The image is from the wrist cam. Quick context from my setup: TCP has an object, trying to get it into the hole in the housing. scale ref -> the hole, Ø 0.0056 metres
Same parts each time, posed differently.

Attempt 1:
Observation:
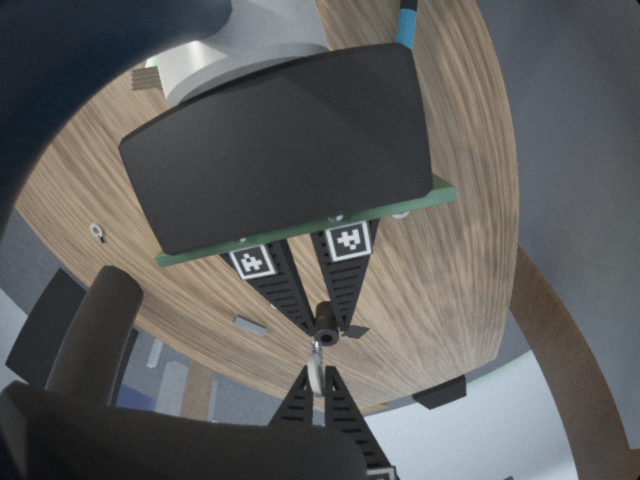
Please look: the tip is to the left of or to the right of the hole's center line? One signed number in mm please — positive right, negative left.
-4.8
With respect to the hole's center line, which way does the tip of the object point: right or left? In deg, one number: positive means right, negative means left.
-3
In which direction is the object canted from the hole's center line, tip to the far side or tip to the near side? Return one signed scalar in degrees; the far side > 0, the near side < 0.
0
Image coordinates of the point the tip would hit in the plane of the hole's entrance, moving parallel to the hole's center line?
(316, 339)
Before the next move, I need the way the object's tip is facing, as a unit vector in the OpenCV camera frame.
[-0.03, -0.38, 0.92]

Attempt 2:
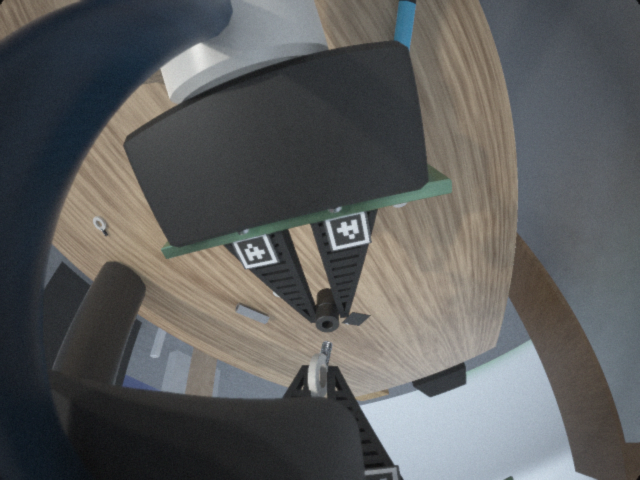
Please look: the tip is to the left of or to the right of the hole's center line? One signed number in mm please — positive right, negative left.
0.1
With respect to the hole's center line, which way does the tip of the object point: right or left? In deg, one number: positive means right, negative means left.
10
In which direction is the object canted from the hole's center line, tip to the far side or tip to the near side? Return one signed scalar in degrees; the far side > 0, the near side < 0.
1
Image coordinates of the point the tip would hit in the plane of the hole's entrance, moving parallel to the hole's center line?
(327, 326)
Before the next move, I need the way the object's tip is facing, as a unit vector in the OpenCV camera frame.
[0.20, -0.41, 0.89]

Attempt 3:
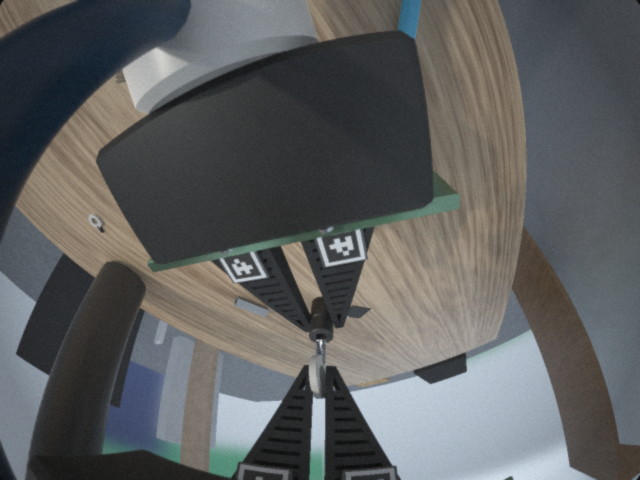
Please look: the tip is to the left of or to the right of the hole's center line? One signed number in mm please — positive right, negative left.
-0.1
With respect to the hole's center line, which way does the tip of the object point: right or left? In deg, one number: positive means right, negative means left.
0
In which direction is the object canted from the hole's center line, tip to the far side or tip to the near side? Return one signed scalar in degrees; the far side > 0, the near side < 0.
-1
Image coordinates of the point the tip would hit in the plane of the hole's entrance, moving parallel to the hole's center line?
(321, 334)
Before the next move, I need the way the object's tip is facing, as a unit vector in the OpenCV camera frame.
[0.03, -0.51, 0.86]

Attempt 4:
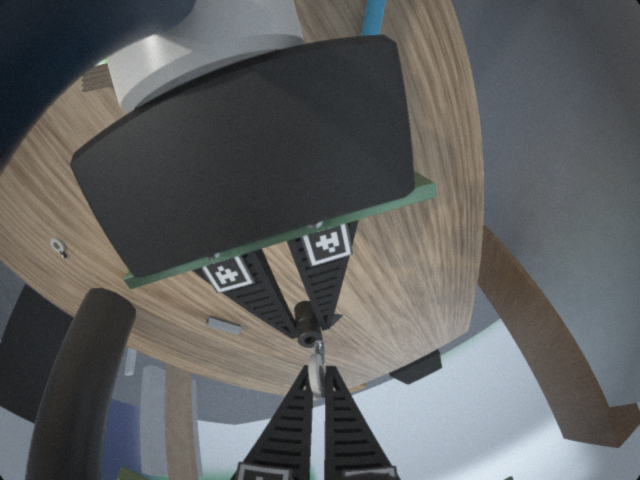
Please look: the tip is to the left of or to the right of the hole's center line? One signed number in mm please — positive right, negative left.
3.9
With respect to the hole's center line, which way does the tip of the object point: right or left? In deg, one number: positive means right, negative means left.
10
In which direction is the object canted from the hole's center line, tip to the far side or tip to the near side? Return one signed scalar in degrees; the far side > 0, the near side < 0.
2
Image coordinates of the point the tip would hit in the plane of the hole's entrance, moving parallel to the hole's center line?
(318, 339)
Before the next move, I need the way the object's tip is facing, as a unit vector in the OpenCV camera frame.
[0.02, -0.43, 0.90]

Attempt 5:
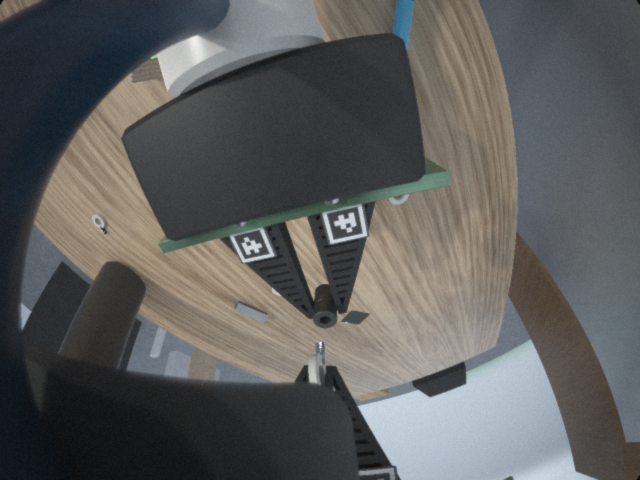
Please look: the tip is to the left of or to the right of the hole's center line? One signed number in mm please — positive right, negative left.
-2.3
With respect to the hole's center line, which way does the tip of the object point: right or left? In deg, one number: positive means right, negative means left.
1
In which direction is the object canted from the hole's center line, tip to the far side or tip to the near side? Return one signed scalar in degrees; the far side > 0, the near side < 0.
1
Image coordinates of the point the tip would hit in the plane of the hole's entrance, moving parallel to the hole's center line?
(320, 326)
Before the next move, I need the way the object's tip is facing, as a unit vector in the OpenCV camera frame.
[0.03, -0.41, 0.91]

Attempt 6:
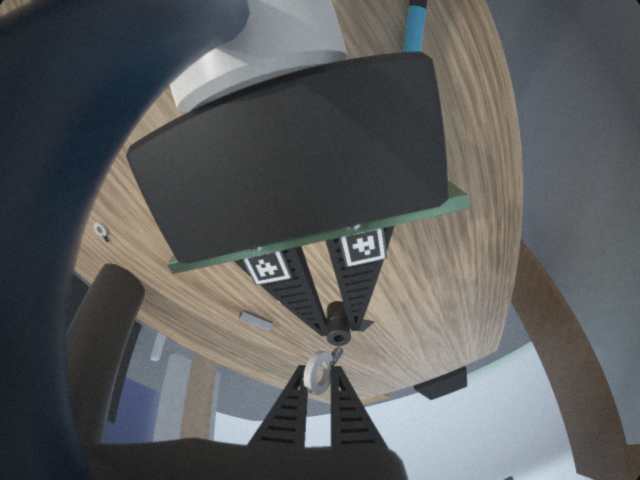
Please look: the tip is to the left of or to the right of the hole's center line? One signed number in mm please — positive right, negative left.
0.1
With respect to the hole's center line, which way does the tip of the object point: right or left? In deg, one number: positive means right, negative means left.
28
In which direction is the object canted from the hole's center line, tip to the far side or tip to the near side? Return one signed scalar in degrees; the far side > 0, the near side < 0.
16
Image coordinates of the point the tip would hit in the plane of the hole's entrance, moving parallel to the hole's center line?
(339, 339)
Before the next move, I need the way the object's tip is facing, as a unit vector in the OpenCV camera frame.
[0.50, -0.16, 0.85]

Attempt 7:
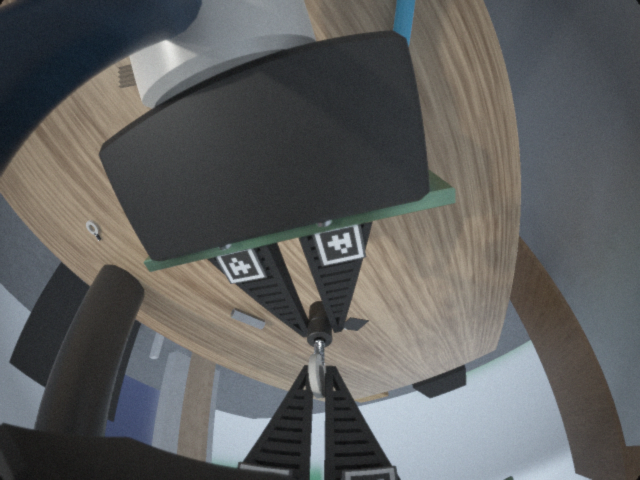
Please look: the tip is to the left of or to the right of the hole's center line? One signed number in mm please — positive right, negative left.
0.0
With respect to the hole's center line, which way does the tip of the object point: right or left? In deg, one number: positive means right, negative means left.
0
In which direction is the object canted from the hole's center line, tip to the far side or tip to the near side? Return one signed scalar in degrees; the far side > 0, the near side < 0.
0
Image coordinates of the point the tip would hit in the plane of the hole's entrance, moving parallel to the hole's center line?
(319, 340)
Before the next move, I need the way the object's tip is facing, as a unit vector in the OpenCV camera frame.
[0.02, -0.43, 0.90]
